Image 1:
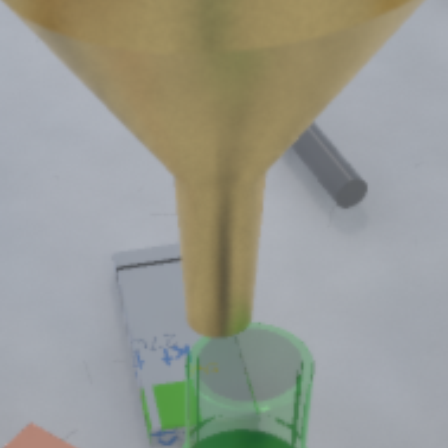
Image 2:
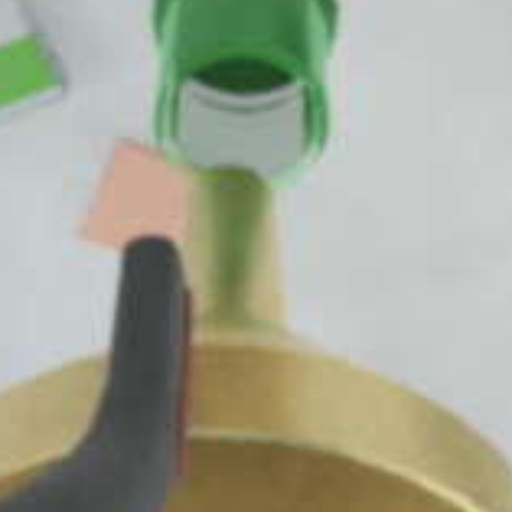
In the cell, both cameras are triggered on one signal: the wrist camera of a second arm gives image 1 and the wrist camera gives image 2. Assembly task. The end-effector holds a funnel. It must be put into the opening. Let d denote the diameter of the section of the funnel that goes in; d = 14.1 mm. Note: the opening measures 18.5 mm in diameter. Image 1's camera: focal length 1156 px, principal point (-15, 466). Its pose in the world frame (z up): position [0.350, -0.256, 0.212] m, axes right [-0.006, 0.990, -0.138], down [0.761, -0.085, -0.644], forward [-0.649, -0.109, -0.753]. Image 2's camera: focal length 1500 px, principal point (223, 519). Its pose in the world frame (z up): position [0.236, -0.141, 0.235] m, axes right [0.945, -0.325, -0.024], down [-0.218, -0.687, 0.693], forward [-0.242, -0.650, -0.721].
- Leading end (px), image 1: (219, 315)
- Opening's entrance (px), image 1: (249, 363)
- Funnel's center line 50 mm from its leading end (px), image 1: (220, 51)
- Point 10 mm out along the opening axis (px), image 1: (251, 322)
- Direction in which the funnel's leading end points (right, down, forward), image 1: [0.15, 0.64, 0.75]
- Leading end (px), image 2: (230, 203)
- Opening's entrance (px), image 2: (241, 124)
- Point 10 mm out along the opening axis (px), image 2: (240, 165)
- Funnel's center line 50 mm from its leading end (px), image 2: (220, 477)
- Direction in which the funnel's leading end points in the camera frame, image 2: [0.02, -0.70, 0.71]
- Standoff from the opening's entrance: 9.4 mm
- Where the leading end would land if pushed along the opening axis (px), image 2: (231, 164)
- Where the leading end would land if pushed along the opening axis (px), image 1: (218, 354)
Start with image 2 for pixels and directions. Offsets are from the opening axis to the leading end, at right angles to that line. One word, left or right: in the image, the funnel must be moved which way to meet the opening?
right
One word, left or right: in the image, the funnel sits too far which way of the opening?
left
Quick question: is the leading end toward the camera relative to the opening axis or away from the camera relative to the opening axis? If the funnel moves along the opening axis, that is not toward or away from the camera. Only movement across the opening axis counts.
Away
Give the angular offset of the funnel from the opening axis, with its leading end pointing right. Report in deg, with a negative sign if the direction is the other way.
0
